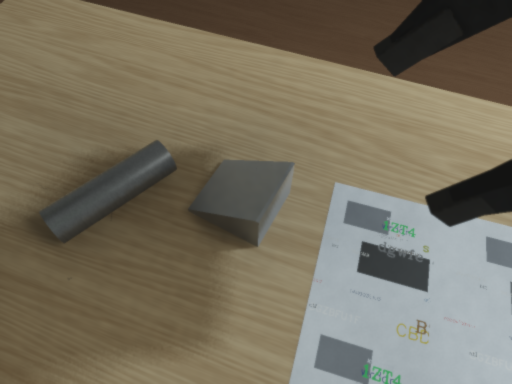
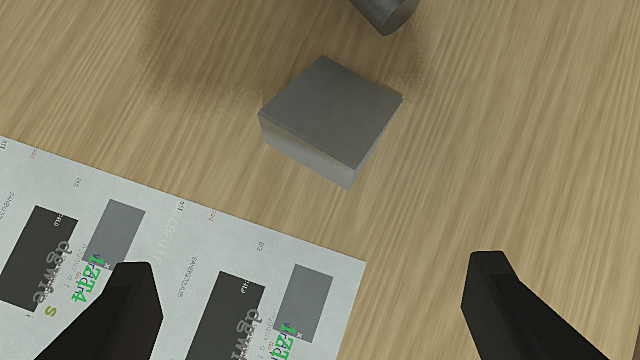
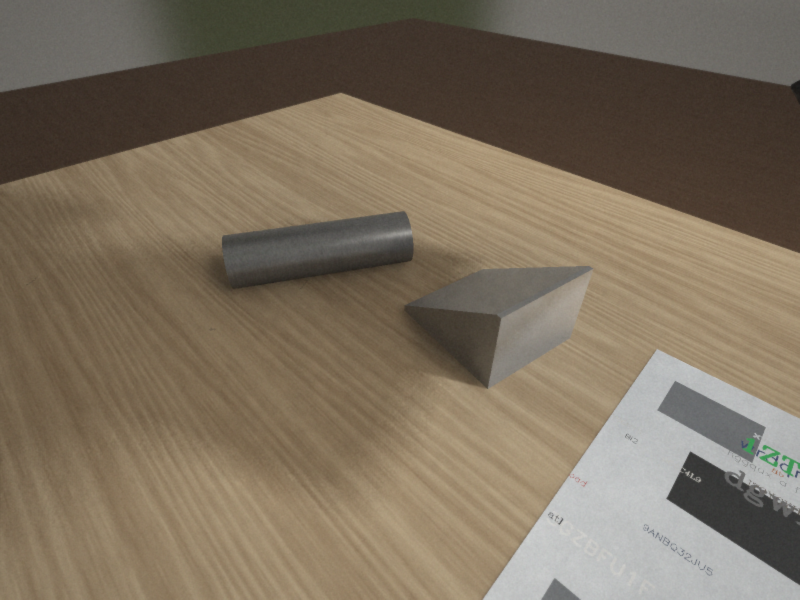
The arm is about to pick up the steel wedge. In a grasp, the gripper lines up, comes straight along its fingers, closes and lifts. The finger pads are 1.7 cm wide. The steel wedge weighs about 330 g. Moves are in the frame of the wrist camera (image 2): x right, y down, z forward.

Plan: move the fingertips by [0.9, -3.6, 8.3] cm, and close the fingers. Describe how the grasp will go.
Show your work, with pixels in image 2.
Open fingertips: [245, 160] and [427, 155]
Their height above the table: 1.3 cm
Way in: clear.
The fingers overlap it by 2.3 cm from their tips.
They meet a corner or a slope.
That's too steep for friction to hold.
Answer: It slips out as the fingers close.

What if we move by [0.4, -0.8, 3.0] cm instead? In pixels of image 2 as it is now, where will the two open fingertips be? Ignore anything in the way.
[203, 244] and [449, 236]
